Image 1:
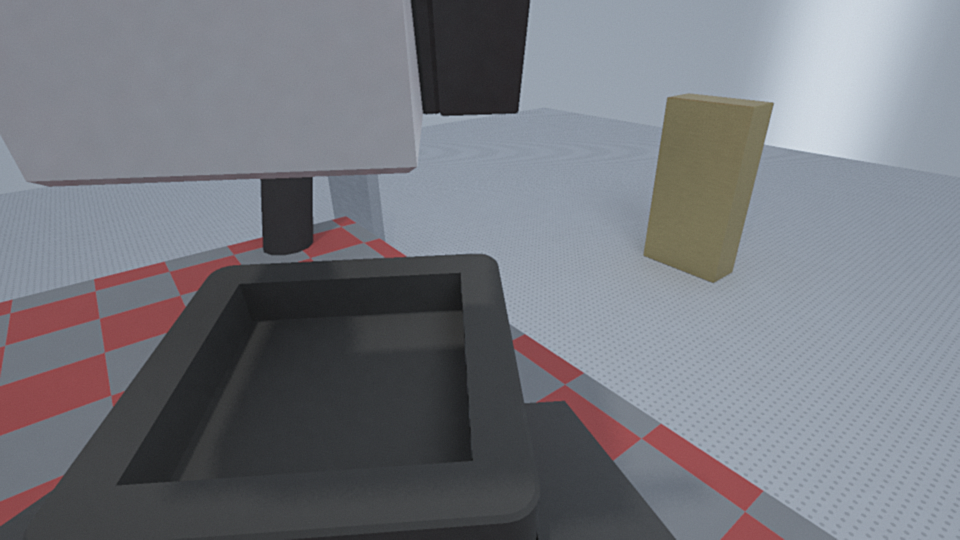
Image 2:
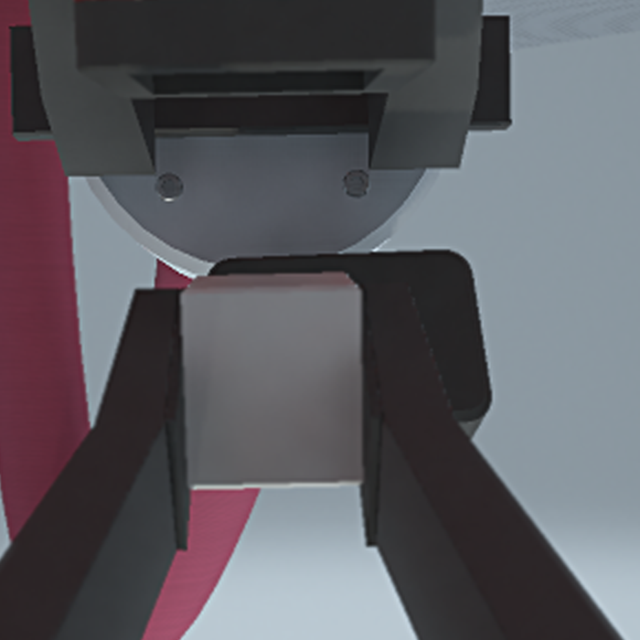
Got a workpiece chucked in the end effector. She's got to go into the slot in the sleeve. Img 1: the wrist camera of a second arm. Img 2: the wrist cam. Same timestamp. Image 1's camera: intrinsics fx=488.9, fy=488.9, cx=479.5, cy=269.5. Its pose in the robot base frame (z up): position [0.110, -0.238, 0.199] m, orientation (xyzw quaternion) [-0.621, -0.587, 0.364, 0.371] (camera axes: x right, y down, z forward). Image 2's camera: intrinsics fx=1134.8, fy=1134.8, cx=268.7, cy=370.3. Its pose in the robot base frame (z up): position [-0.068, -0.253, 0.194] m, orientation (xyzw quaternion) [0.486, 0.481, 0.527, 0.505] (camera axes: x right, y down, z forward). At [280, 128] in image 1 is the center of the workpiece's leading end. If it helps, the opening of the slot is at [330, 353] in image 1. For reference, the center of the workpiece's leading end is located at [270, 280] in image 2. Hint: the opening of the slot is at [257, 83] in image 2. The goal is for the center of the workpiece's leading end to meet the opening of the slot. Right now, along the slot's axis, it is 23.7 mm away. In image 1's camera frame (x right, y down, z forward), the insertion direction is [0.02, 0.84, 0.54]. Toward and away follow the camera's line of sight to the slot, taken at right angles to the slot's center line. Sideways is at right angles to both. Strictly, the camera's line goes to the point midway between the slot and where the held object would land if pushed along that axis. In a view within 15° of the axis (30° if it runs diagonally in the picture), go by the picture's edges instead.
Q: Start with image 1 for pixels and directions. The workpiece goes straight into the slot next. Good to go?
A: Yes. It's lined up and straight, so guide it straight in.
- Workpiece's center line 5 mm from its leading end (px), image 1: [262, 53]
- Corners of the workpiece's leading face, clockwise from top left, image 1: [49, 186], [198, 99], [420, 92], [408, 173]
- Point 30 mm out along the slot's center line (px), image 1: [251, 27]
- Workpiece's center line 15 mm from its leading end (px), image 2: [273, 398]
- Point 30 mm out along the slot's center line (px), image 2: [263, 333]
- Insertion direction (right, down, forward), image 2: [-0.02, -0.99, -0.16]
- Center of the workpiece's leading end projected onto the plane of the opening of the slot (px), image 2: [266, 84]
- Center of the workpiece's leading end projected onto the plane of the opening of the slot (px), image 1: [337, 367]
